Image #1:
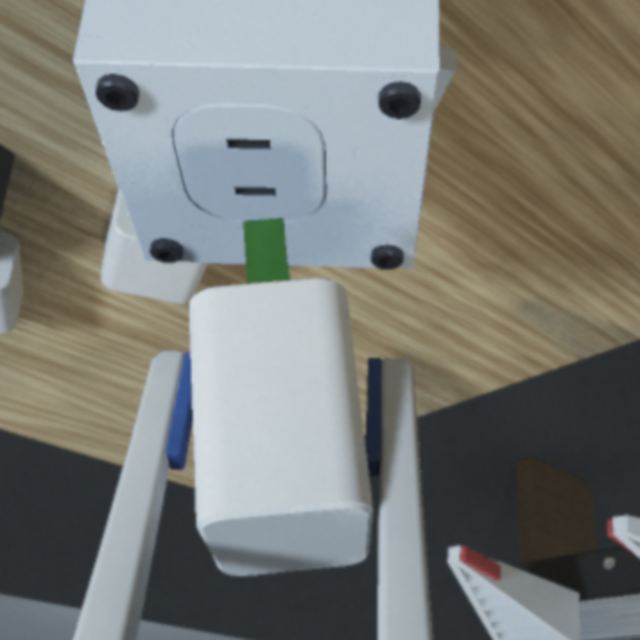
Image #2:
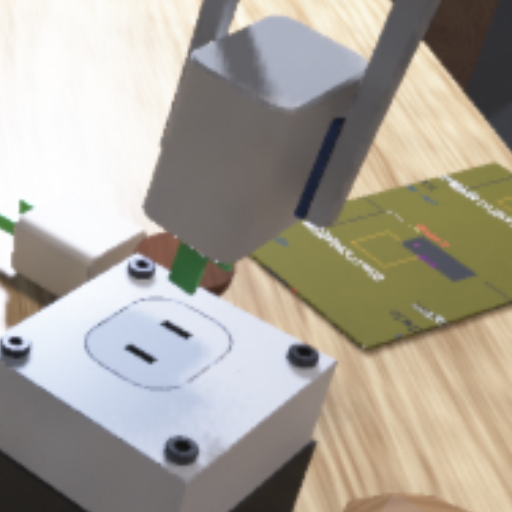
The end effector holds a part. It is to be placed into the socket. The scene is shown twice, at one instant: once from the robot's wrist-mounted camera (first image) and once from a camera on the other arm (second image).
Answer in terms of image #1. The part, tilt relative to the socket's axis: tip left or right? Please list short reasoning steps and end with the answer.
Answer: Tip at [266, 243]
30 mm back along its center line: [280, 414]
If it were straight, that would be at [252, 415]
The difference has a component of 27.2 px right
At about 6.85 px/mm, that's 27.2 / 6.85 = 4.0 mm
Its back end leans asin(4.0 / 30) = 8° that way, so its tip points left
Answer: left

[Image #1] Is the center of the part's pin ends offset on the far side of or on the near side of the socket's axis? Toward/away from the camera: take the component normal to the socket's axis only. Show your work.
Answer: Image #1: tip at [266, 243], socket at [252, 168]
Image #2: tip at [198, 275], socket at [158, 341]
Let g be the gap along the axis, d the offset away from image #1's camera, and s the offset to the right in image #1
s ≈ 3.5 mm
In image #1 it looks 11.4 mm out along the axis: 0.79 g + 0.61 d - 0.01 s = 11.4
In image #2 it looks 14.8 mm out along the axis: 0.8 g - 0.47 d - 0.36 s = 14.8
Solving: g = 17.7 mm, d = -4.1 mm
Answer: near side

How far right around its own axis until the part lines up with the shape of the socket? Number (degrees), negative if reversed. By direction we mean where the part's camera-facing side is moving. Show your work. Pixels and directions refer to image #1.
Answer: Across its tip, its midline runs from [247, 245] to [286, 241]
Matched to the socket, that would run from [247, 245] to [286, 241]
So it's rolled about 0°
Answer: 0

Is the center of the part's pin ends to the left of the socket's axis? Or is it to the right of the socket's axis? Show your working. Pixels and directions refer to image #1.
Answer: Tip at [266, 243], socket at [252, 168]
Gap along the axis ≈ 17.6 mm
Pushed straight in, it lands at [274, 155]
Its miss has a component of 20.8 px right
Scale that way ≈ 5.93 px/mm
Offset = 20.8 / 5.93 = 3.5 mm
Answer: right
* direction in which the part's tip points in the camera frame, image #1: [-0.10, -0.90, 0.41]
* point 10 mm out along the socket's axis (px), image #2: [166, 303]
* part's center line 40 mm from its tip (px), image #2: [264, 106]
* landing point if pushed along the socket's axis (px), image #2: [183, 343]
